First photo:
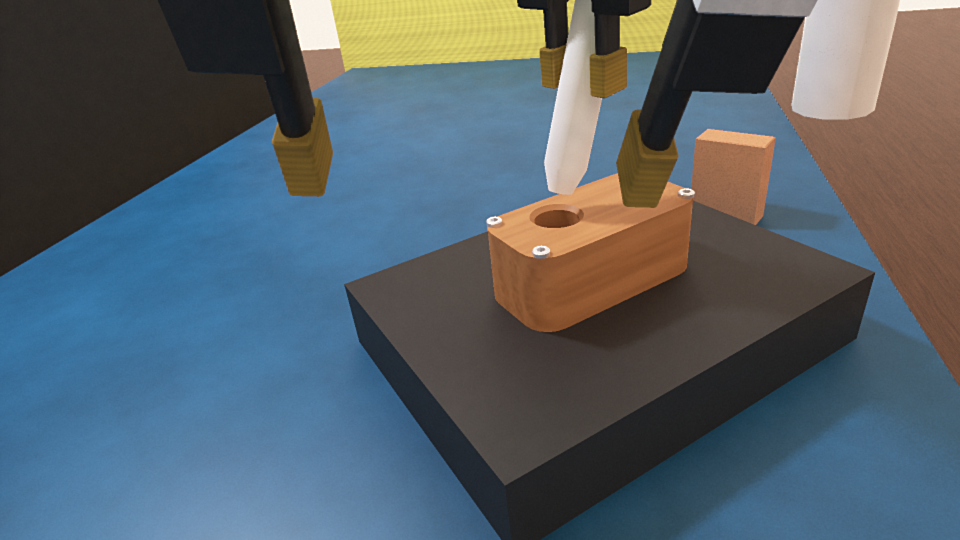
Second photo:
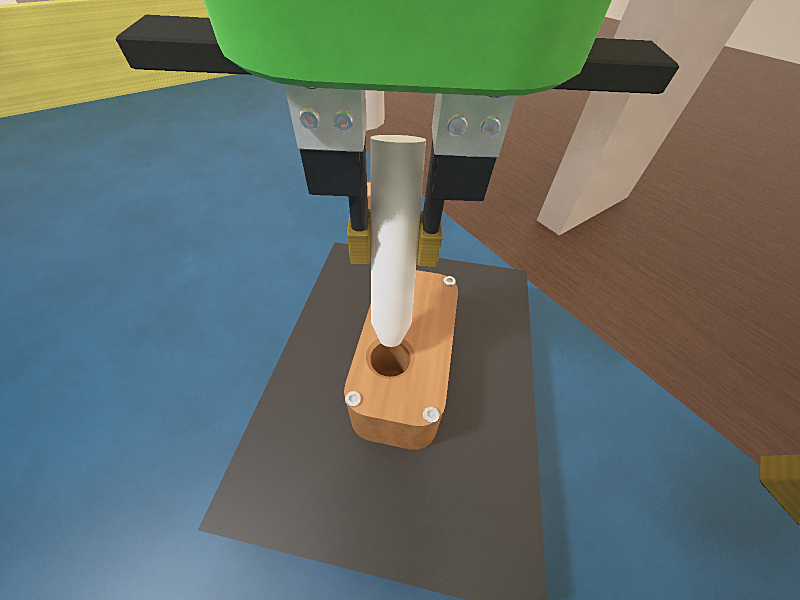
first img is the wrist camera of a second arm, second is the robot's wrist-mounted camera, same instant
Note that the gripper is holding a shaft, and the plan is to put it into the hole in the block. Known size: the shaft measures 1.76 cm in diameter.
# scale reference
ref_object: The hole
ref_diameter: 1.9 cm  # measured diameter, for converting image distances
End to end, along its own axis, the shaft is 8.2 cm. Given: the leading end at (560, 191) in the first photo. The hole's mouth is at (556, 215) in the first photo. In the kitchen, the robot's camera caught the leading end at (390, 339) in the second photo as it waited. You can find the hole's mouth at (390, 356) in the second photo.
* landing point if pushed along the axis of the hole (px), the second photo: (390, 350)
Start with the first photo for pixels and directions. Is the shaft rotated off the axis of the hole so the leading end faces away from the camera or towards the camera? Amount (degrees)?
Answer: 12.9° towards
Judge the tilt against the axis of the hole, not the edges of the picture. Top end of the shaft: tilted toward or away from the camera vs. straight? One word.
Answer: away
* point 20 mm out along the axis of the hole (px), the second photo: (390, 332)
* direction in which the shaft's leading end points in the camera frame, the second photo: [-0.04, 0.84, 0.55]
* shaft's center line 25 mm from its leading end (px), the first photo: (572, 130)
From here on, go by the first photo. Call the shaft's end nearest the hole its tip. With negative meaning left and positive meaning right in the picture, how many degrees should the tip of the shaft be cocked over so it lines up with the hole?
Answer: 13.2°
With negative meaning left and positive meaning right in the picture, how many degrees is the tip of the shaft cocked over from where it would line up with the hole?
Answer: -13.2°
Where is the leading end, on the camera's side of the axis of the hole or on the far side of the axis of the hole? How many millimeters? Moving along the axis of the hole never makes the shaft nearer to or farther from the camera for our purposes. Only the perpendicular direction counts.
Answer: 2.1 mm to the far side
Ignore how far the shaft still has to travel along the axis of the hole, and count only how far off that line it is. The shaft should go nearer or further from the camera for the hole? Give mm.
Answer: Nearer, 2.1 mm.
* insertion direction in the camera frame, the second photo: [-0.02, 0.62, 0.78]
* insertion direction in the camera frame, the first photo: [0.10, 0.85, 0.51]
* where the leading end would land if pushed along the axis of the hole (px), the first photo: (561, 213)
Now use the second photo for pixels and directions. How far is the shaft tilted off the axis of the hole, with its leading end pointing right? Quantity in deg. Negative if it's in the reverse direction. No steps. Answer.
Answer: -1.4
